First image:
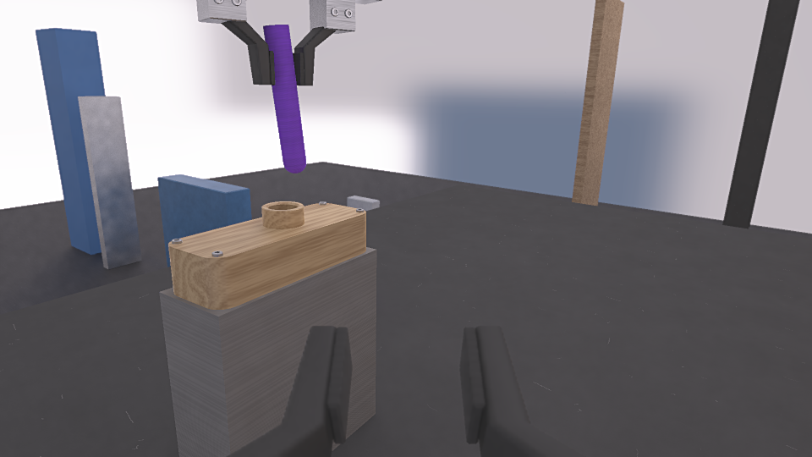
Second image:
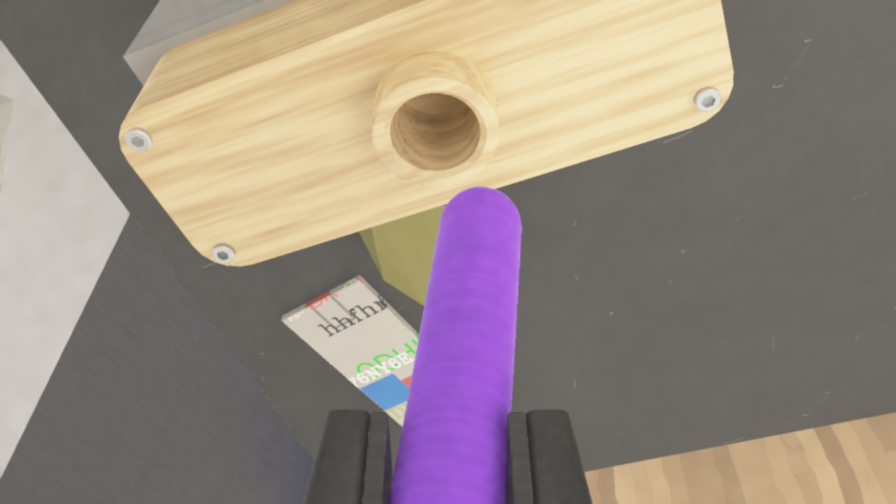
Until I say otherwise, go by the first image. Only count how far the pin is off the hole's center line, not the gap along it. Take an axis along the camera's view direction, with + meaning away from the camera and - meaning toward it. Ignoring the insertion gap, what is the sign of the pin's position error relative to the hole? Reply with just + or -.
+
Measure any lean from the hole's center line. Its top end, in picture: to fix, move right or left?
right
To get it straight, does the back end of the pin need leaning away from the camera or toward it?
Away from the camera
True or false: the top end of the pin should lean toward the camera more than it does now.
False
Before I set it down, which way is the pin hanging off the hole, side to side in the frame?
Right
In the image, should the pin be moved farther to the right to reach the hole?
No
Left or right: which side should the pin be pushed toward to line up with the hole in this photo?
left
